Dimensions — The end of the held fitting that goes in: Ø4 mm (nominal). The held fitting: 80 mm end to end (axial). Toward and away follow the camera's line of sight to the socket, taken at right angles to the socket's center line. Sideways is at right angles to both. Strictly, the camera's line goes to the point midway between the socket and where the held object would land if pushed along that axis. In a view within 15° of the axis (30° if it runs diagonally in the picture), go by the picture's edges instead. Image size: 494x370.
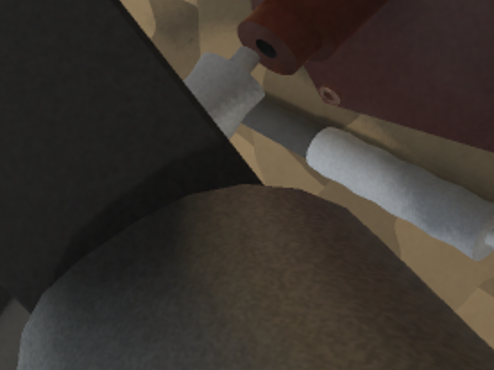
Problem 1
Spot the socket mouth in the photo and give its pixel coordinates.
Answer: [266, 48]

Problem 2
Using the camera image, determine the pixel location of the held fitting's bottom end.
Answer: [250, 53]

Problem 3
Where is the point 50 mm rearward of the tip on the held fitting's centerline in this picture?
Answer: [61, 286]

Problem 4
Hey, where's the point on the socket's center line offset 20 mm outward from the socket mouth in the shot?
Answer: [182, 126]

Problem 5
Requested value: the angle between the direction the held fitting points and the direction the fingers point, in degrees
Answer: 70.9 degrees

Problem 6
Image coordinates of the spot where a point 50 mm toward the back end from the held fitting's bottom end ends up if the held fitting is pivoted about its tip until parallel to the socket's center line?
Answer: [32, 257]

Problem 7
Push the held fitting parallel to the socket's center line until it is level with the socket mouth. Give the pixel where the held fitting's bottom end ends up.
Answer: [262, 42]

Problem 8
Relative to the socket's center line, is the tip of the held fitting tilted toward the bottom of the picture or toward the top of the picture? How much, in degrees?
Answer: up, 7.4 degrees

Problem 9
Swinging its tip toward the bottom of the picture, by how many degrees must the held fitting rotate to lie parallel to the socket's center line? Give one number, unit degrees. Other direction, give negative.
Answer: 7.4

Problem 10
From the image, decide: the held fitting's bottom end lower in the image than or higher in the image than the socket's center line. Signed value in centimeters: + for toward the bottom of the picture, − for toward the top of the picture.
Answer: -0.12

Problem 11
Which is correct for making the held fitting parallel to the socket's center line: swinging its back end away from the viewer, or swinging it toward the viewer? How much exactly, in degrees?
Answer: toward, 3.9 degrees

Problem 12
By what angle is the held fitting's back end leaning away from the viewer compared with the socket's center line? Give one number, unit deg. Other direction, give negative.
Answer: 3.9
